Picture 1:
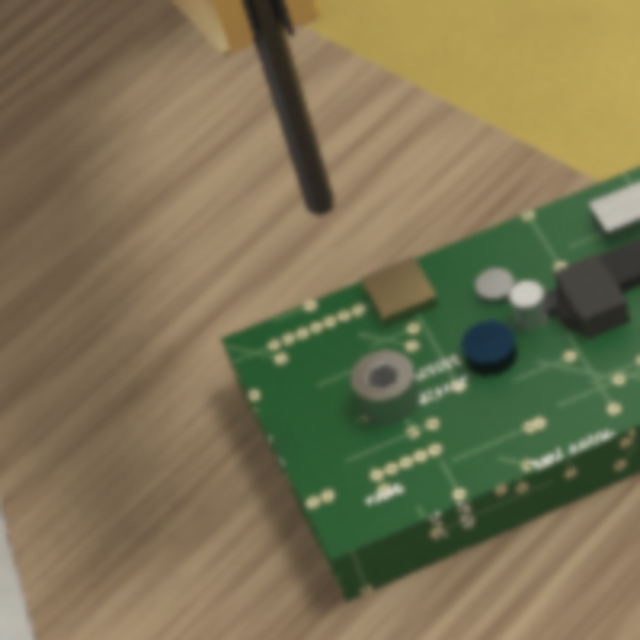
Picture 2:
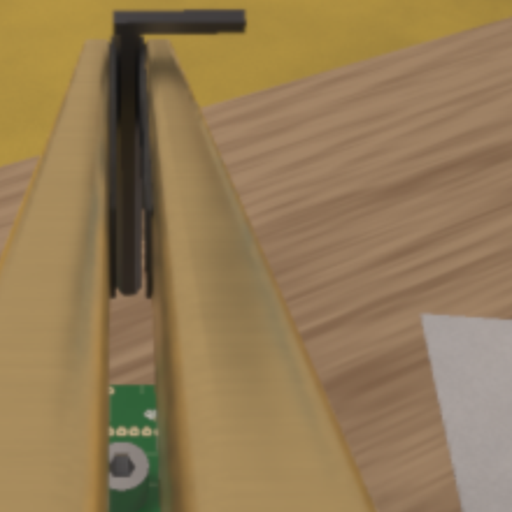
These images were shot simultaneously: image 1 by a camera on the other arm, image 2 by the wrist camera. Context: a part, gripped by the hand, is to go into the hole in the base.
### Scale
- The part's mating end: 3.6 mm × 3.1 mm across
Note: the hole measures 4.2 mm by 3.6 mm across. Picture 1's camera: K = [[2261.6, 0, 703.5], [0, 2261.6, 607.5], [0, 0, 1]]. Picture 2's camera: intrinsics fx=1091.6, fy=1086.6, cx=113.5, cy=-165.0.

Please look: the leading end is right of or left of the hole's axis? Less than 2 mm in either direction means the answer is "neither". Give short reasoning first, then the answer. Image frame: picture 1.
Leading end at [321, 206], hole at [382, 375]
Gap along the axis ≈ 32.8 mm
Pushed straight in, it lands at [375, 382]
Its miss has a component of 9.0 px left
Scale that way ≈ 7.77 px/mm
Offset = 9.0 / 7.77 = 1.2 mm
=> neither
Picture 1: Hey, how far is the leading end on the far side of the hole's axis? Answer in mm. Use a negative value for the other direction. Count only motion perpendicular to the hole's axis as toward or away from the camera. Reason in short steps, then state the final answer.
Picture 1: leading end at [321, 206], hole at [382, 375]
Picture 2: leading end at [128, 289], hole at [121, 465]
Let g be the gap along the axis, d the offset away from picture 1's camera, and s the offset to the right in picture 1
s ≈ -1.2 mm
In picture 1 it looks 20.7 mm out along the axis: 0.65 g + 0.76 d = 20.7
In picture 2 it looks 21.6 mm out along the axis: 0.64 g - 0.76 d + 0.13 s = 21.6
Solving: g = 32.9 mm, d = -0.9 mm
=> -0.9
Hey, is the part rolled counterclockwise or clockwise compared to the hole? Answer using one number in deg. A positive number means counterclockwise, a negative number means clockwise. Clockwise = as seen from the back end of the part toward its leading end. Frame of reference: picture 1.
0
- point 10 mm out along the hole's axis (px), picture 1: [367, 324]
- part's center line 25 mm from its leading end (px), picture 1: [272, 45]
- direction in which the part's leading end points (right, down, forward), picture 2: [0.01, 0.94, 0.34]
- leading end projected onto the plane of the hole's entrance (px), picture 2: [130, 460]
